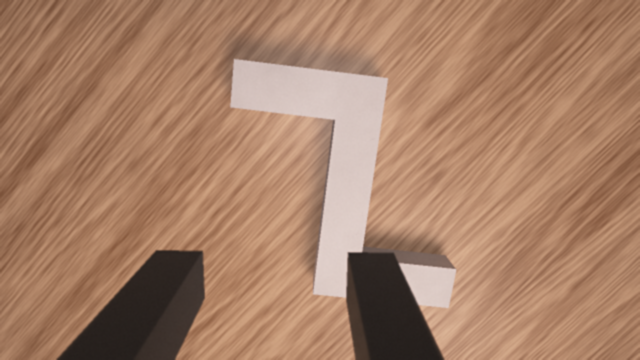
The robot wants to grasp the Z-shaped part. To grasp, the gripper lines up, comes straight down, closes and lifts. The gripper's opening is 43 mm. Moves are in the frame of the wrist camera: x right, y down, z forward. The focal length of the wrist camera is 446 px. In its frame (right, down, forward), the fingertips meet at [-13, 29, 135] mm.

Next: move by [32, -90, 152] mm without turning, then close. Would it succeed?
No

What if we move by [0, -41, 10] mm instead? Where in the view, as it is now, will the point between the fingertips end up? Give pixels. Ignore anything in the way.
[278, 141]

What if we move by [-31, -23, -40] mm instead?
[111, 208]
